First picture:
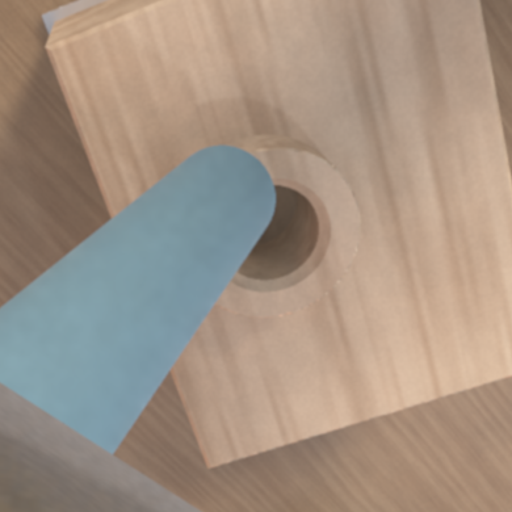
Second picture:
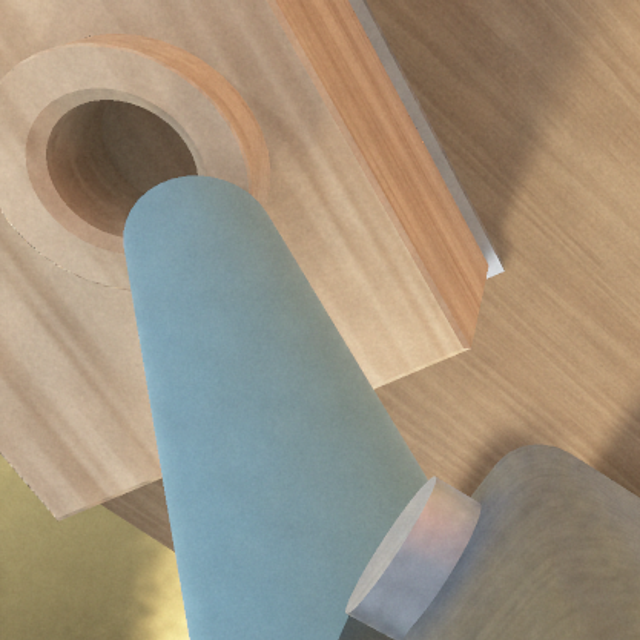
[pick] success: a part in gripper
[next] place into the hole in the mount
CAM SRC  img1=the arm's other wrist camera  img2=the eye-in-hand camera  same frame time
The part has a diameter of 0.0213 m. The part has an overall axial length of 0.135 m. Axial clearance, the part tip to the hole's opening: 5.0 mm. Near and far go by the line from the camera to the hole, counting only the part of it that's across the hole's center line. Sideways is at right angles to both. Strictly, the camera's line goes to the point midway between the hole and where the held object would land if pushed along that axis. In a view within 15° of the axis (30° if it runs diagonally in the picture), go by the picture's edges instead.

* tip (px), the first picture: (222, 197)
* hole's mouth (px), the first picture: (270, 236)
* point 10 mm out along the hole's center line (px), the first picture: (279, 253)
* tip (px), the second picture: (202, 244)
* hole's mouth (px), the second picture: (118, 174)
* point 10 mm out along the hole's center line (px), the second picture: (92, 190)
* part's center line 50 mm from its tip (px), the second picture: (246, 360)
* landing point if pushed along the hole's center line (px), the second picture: (212, 235)
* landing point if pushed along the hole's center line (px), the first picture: (219, 190)
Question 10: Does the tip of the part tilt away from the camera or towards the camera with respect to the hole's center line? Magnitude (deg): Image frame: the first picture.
away, 12°
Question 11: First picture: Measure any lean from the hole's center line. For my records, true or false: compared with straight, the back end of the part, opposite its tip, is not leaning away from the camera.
True
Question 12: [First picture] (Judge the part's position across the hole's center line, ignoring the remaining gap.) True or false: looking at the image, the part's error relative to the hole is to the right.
False
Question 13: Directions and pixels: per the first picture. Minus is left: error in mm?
-5 mm
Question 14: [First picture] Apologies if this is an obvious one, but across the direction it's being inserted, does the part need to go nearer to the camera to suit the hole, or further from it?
further
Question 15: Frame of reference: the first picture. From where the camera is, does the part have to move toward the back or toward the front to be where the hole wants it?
back
